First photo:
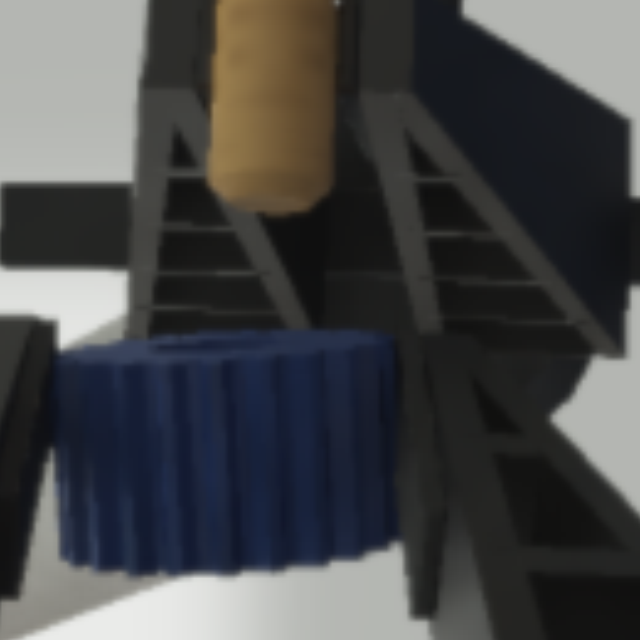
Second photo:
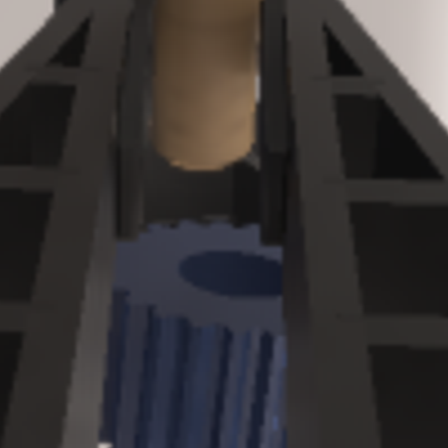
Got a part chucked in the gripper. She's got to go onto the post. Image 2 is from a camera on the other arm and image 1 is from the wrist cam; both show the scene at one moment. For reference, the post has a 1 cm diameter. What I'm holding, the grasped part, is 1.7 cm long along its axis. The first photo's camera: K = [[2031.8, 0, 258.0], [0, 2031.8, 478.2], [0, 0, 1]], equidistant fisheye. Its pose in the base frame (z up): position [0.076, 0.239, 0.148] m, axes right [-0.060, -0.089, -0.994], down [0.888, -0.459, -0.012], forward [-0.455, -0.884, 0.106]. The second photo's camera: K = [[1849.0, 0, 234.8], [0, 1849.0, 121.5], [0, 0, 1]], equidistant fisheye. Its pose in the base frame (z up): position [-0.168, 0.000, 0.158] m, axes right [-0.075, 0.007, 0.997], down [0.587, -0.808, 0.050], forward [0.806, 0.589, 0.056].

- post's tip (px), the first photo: (269,204)
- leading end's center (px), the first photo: (220,345)
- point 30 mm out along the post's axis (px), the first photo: (252,573)
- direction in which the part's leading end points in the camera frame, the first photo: [-0.05, -0.99, -0.15]
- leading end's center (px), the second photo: (238,274)
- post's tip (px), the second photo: (200,152)
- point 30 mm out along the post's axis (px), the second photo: (189,386)
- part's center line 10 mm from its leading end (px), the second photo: (227,364)
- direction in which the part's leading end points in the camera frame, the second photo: [0.11, -0.95, -0.30]
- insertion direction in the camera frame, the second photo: [0.05, -0.85, -0.53]
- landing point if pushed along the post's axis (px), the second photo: (244,183)
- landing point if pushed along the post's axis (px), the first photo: (226,217)

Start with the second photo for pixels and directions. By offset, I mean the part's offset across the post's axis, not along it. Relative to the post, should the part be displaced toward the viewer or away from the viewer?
Away from the viewer

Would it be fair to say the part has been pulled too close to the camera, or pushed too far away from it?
pulled

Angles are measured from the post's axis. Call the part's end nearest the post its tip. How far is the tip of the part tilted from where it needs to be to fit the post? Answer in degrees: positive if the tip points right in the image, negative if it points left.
+3°

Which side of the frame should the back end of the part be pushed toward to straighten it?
Right

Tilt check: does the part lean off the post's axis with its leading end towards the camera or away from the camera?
away

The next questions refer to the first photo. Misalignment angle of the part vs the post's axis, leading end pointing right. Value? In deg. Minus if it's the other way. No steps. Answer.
-6

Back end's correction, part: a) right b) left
b

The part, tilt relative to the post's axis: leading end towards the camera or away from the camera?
towards

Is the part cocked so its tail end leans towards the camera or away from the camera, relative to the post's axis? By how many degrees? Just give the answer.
13° away
